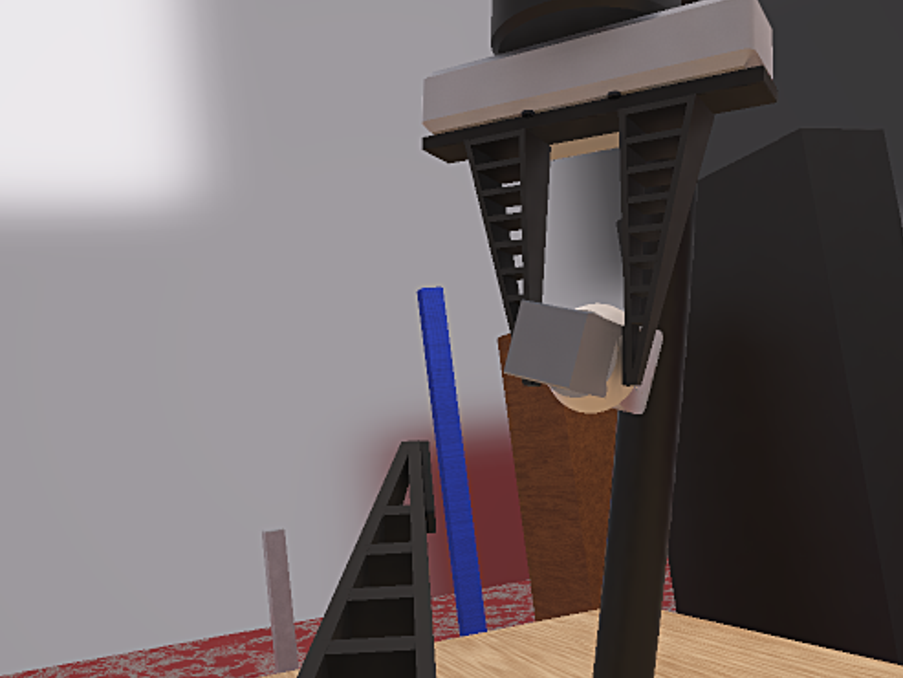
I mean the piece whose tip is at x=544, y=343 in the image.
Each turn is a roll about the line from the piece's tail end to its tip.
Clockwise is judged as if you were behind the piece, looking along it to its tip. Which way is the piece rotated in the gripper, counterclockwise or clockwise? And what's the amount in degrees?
counterclockwise, 14 degrees

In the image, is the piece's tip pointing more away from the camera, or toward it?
toward
